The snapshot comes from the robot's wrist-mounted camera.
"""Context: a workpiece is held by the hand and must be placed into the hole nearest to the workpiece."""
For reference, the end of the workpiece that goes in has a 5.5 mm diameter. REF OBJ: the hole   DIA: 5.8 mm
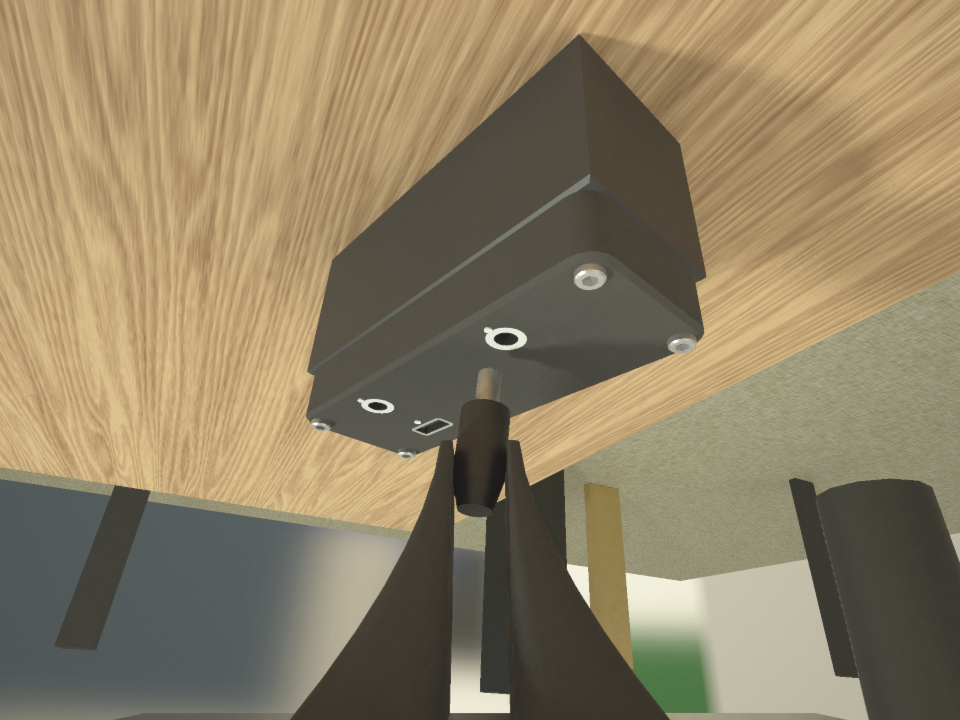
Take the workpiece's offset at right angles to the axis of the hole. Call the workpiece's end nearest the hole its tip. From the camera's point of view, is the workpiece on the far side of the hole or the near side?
The far side
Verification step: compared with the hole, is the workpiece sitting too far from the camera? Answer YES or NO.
YES
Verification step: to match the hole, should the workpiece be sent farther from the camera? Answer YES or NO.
NO
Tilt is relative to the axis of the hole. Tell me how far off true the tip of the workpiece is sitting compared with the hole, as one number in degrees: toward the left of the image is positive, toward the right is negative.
-3°
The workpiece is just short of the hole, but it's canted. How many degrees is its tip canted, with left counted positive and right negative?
-3°
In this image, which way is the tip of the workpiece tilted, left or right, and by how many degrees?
Right, 3 degrees
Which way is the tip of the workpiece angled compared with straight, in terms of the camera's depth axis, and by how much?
Away from the camera, 5°
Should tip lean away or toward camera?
toward
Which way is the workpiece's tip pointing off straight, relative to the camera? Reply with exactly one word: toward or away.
away
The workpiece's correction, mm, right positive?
3.4 mm
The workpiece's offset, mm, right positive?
-3.4 mm
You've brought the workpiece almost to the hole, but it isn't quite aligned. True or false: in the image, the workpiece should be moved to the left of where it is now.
False
